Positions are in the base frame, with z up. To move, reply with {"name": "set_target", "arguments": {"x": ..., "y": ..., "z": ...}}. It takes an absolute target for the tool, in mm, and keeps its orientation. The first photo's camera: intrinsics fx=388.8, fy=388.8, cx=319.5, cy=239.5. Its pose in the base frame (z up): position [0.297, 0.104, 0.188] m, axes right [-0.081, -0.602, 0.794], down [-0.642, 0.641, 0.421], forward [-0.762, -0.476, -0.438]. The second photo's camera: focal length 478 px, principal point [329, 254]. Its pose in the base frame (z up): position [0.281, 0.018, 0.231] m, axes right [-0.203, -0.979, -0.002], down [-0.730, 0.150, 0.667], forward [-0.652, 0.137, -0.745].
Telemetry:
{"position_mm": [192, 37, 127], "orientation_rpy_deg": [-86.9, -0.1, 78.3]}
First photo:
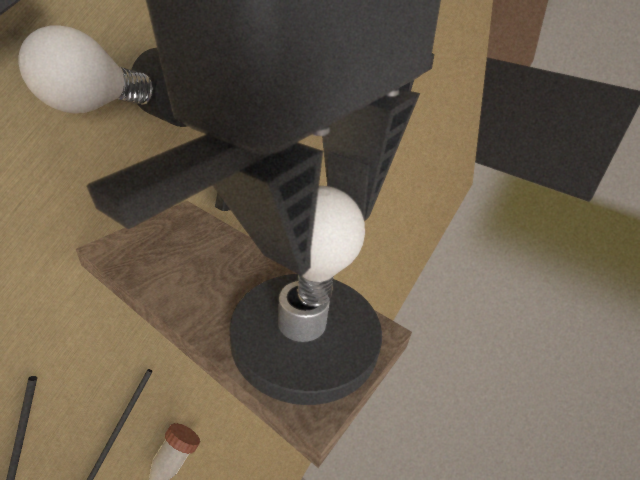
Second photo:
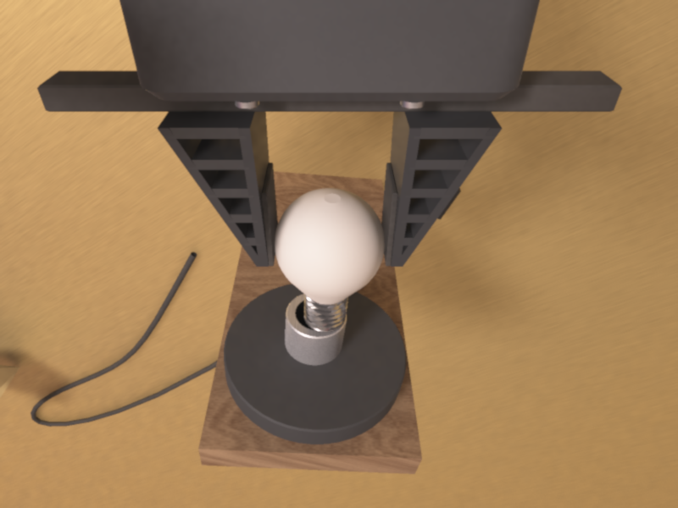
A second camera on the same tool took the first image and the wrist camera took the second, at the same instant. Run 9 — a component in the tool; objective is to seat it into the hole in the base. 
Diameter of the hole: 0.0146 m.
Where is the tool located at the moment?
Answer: [192, 37, 127]
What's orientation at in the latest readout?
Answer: [-86.9, -0.1, 78.3]
